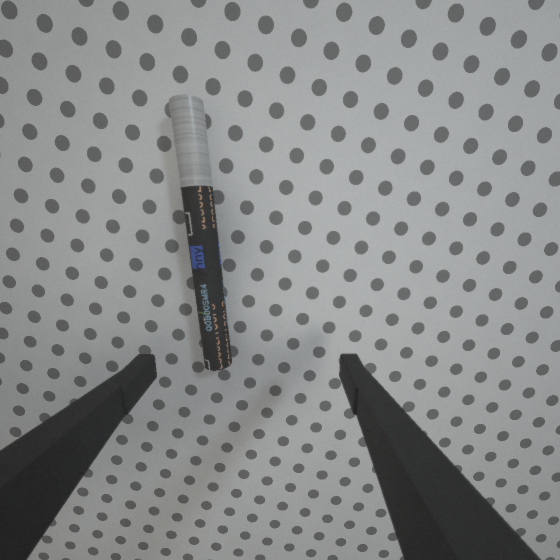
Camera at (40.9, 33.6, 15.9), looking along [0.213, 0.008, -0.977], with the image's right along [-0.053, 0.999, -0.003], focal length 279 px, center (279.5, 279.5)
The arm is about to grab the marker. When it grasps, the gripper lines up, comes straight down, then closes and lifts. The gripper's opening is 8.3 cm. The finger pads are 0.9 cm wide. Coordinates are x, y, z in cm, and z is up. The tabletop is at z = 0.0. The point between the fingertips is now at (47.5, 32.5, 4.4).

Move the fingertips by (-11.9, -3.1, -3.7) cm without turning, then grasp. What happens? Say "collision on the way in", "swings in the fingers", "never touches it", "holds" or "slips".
holds

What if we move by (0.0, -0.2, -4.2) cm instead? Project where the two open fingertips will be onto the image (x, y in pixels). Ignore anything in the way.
(183, 330) and (321, 329)

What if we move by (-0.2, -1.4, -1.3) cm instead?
(138, 346) and (305, 346)
